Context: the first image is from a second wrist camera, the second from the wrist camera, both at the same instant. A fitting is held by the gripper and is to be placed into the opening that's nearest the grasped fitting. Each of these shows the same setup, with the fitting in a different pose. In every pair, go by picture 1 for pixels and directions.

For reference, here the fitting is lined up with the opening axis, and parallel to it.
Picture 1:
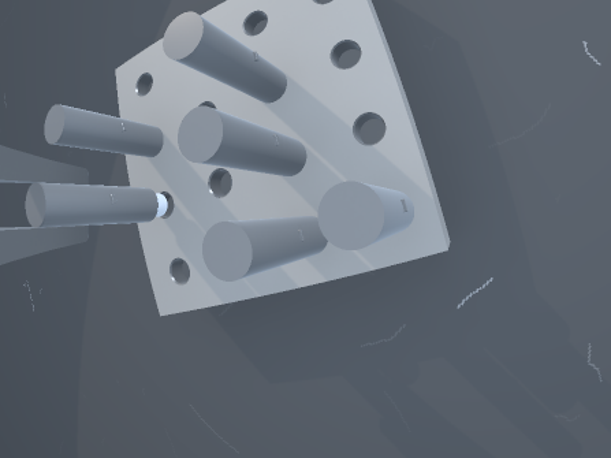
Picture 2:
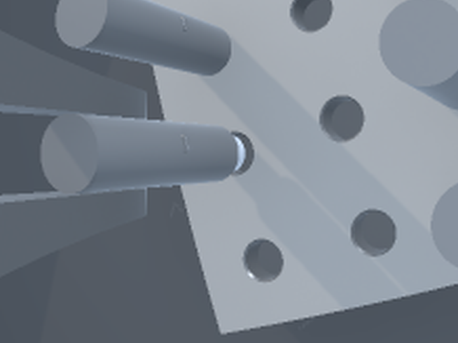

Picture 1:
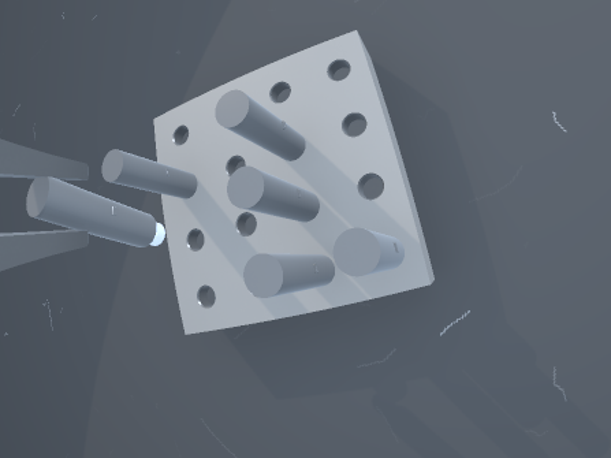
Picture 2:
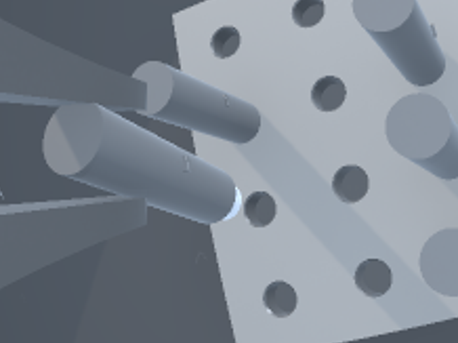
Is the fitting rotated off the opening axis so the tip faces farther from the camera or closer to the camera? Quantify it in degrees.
0.2° farther
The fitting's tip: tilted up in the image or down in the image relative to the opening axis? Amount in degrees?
7.8° down

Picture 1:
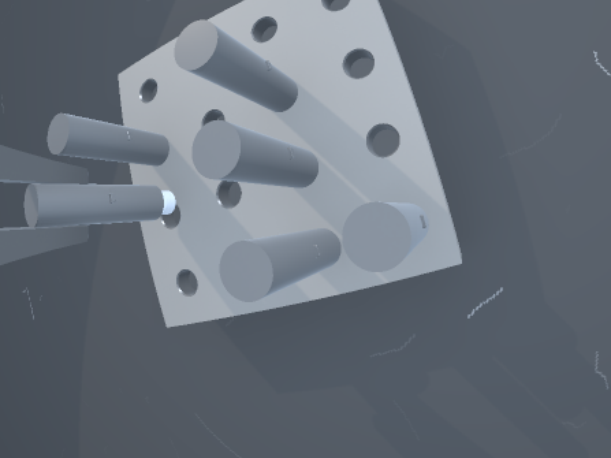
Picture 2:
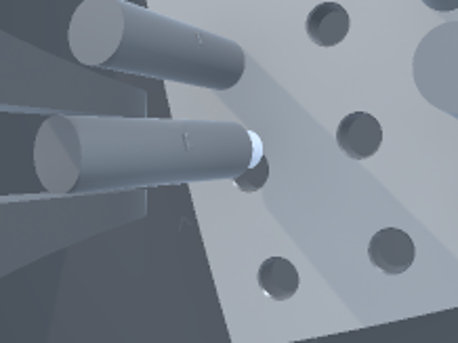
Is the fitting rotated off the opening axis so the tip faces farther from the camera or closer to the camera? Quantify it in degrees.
8.8° closer
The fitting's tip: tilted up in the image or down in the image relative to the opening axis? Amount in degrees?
1.1° up

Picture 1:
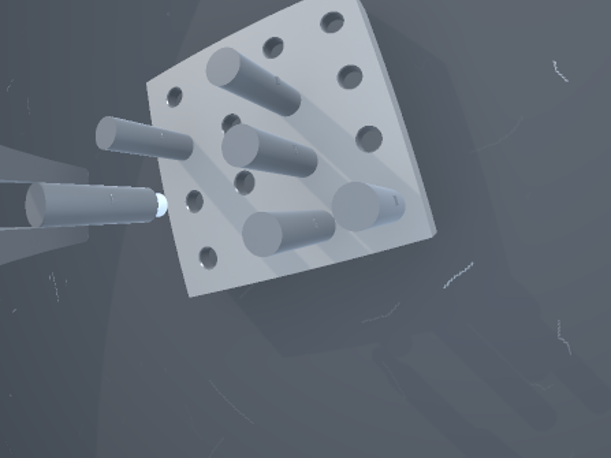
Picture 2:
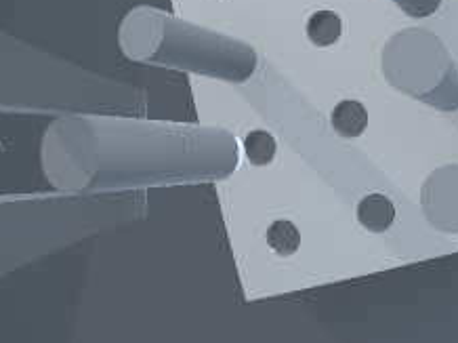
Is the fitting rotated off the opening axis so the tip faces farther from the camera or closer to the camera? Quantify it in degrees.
0.0°
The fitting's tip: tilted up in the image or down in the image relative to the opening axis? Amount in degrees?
0.0°

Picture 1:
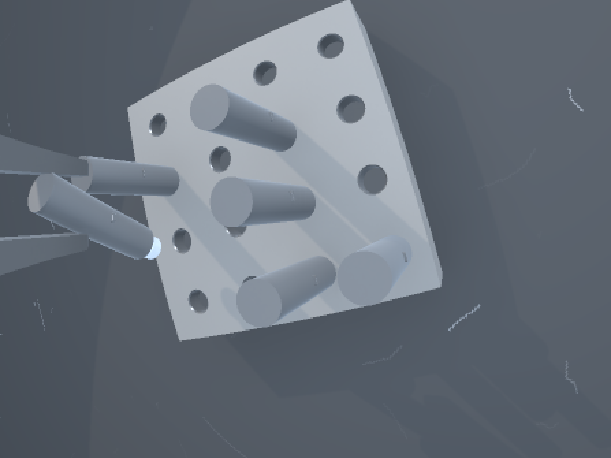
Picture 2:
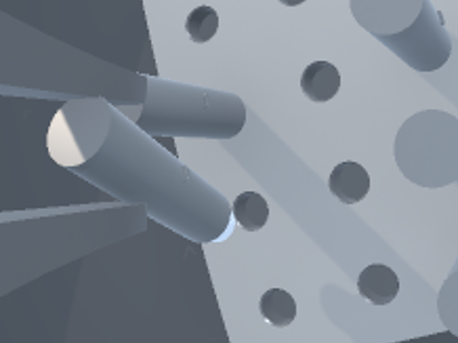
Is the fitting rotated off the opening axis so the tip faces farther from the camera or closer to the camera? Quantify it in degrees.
4.4° farther
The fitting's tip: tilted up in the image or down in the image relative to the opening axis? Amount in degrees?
21.3° down
